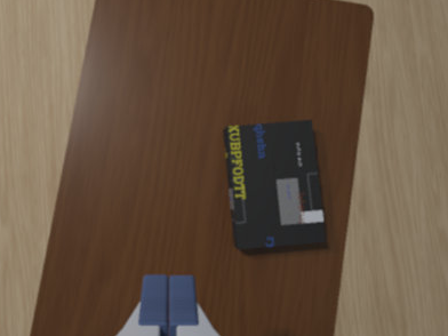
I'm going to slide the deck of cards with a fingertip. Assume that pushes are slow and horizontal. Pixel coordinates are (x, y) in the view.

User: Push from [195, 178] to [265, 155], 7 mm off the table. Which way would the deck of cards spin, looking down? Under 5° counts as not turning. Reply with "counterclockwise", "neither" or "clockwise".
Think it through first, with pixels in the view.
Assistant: In the view, it goes mostly right.
The center of mass is at [272, 183].
The push's line passes above the center of mass.
Pushing right, above the center of mass, turns it clockwise.
Answer: clockwise
